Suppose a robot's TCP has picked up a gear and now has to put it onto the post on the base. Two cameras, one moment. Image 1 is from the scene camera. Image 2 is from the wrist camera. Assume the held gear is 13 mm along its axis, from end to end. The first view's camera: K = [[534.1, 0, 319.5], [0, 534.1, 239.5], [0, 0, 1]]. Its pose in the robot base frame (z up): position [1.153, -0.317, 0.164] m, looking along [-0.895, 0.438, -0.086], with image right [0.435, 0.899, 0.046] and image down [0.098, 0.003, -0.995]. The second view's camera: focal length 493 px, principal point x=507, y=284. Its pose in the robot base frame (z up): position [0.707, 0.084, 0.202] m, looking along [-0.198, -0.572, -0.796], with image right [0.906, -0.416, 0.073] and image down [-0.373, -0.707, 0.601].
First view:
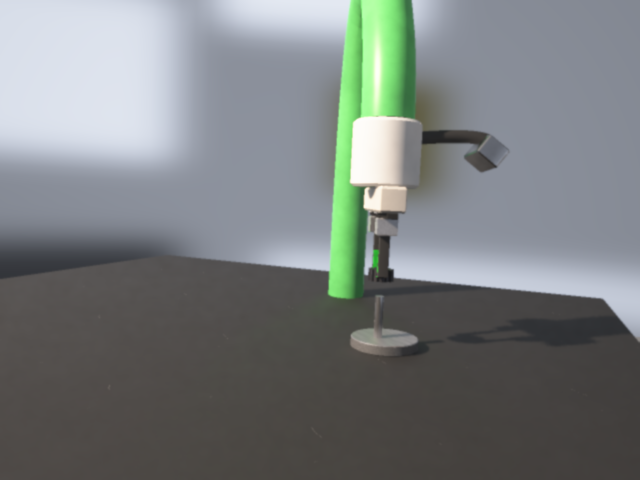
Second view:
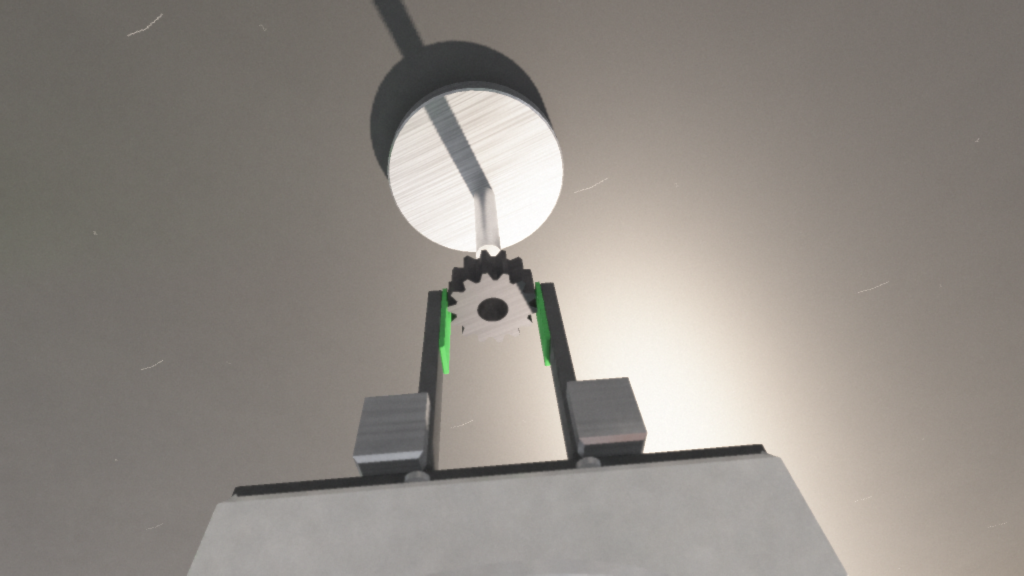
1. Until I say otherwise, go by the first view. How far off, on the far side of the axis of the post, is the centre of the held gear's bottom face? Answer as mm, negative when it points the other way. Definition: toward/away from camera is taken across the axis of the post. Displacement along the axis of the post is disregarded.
0.0
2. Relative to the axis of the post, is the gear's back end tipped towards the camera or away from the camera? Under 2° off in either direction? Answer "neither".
neither
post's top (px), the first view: x=379, y=296
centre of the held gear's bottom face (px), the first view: x=380, y=280
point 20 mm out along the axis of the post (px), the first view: x=380, y=277
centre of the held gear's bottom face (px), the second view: x=491, y=284
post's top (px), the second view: x=489, y=255
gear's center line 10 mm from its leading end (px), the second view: x=492, y=304
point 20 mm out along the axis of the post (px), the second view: x=491, y=290
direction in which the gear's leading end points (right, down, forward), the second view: [-0.07, -0.60, 0.80]
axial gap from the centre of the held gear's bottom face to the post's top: 17.0 mm
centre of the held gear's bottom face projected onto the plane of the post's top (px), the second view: x=489, y=255
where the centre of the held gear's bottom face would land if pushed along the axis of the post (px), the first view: x=379, y=296
